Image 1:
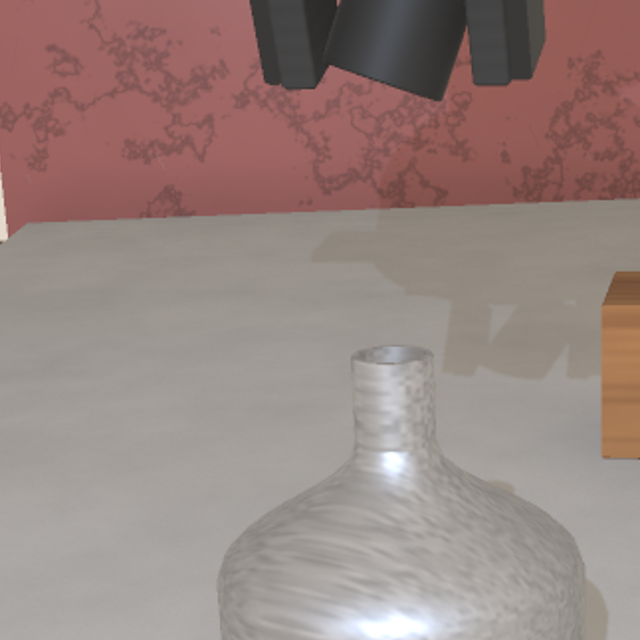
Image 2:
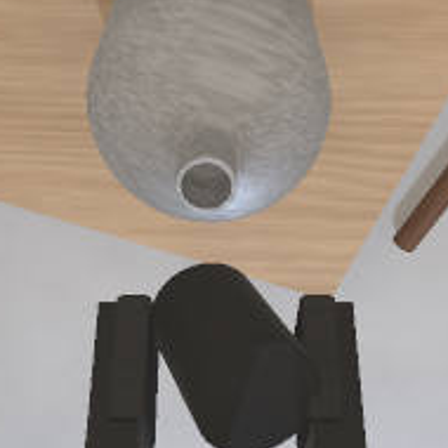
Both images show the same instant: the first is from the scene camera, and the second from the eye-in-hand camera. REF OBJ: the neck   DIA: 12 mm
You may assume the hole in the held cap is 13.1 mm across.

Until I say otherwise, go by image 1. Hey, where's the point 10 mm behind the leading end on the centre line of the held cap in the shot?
(404, 10)
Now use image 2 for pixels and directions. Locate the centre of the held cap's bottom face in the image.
(203, 313)
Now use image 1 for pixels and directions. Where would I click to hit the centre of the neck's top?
(391, 354)
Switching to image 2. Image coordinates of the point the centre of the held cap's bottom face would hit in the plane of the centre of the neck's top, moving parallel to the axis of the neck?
(208, 189)
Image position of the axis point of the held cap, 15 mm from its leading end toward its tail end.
(236, 364)
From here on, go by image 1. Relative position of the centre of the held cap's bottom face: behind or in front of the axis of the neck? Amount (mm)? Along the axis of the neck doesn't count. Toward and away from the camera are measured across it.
in front, 0.7 mm
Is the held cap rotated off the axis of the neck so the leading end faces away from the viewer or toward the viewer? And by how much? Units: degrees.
toward, 4°
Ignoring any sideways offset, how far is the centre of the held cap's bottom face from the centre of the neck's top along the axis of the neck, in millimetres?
38.4 mm
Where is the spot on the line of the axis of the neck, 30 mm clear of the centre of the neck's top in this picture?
(383, 143)
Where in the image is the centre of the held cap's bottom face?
(381, 82)
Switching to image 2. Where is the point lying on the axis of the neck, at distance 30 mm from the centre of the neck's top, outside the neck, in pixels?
(202, 278)
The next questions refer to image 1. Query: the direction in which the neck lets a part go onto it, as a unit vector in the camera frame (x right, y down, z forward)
[0.04, 0.95, 0.31]
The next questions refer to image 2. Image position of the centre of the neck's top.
(206, 186)
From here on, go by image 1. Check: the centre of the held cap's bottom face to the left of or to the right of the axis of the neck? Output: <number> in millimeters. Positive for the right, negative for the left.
+0.2
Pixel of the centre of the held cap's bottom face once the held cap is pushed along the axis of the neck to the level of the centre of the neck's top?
(393, 355)
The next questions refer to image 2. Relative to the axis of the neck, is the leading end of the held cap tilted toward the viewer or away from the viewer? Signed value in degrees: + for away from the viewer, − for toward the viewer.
+10
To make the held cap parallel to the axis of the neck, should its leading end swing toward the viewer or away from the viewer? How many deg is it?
toward, 10°
